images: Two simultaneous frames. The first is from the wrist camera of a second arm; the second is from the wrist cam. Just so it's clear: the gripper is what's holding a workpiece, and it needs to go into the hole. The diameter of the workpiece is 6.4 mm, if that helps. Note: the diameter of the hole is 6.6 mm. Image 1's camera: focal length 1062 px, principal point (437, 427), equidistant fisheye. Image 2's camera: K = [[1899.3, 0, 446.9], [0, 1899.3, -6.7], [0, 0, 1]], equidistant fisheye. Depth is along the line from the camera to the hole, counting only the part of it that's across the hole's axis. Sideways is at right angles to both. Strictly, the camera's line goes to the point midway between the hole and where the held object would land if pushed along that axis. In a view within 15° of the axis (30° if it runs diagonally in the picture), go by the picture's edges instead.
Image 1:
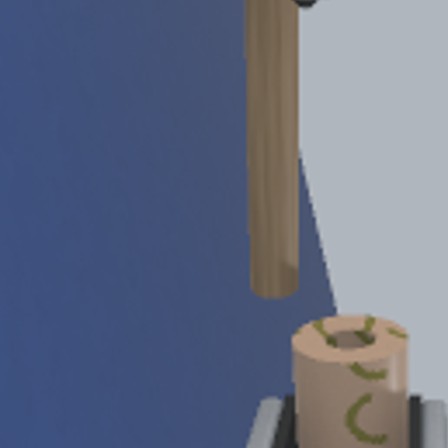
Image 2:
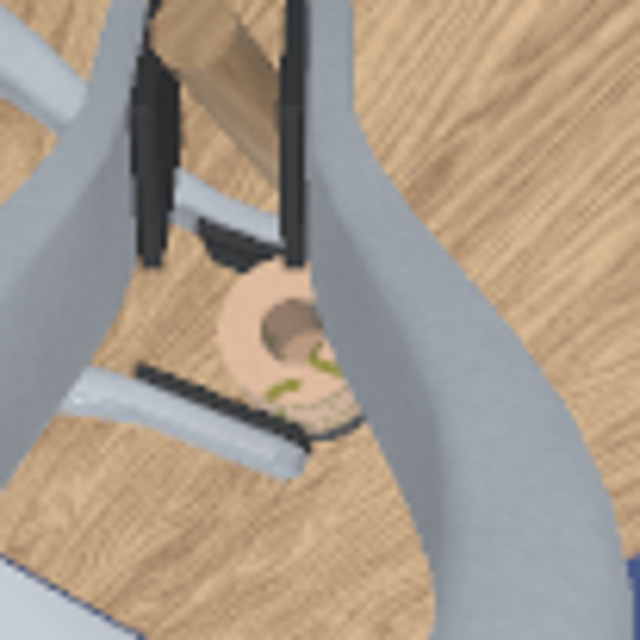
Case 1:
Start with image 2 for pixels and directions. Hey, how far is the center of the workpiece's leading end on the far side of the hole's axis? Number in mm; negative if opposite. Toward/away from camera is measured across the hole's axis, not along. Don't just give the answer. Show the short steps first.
Image 2: tip at (358, 235), hole at (292, 329)
Image 1: tip at (274, 287), hole at (350, 337)
Let g be the gap along the axis, d the offset away from image 2's camera, and s the offset to the right in image 2
s ≈ 9.9 mm
In image 2 it looks 4.9 mm out along the axis: 0.25 g + 0.96 d - 0.1 s = 4.9
In image 1 it looks 7.1 mm out along the axis: 0.91 g - 0.27 d + 0.31 s = 7.1
Solving: g = 5.8 mm, d = 4.6 mm
Answer: 4.6

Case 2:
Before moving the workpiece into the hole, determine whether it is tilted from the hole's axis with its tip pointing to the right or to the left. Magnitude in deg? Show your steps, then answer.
Tip at (358, 235)
50 mm back along its center line: (217, 60)
If it were straight, that would be at (295, 56)
The difference has a component of 73.0 px to the left
At about 13.34 px/mm, that's 73.0 / 13.34 = 5.5 mm
Its tail end leans asin(5.5 / 50) = 6° that way, so its tip points to the right
Answer: Right, 6 degrees
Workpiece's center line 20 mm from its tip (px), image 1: (272, 147)
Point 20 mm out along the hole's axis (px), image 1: (347, 192)
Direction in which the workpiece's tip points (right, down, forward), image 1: [-0.06, 0.81, 0.58]
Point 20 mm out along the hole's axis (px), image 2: (264, 281)
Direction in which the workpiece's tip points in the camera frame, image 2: [0.17, 0.38, 0.91]
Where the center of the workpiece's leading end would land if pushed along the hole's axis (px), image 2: (363, 251)
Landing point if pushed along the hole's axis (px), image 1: (277, 326)

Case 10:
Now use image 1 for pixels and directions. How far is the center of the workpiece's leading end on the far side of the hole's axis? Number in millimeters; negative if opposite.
4.8

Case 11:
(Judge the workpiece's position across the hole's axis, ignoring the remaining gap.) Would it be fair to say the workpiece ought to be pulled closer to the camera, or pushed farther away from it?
pulled
